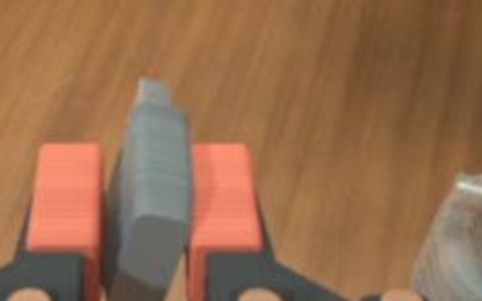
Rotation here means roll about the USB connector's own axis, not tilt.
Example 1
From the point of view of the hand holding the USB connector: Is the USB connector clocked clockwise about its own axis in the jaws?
Yes
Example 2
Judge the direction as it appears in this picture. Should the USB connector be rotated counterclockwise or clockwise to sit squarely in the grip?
Counterclockwise
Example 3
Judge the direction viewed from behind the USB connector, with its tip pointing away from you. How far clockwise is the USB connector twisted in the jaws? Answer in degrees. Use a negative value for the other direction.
15.3
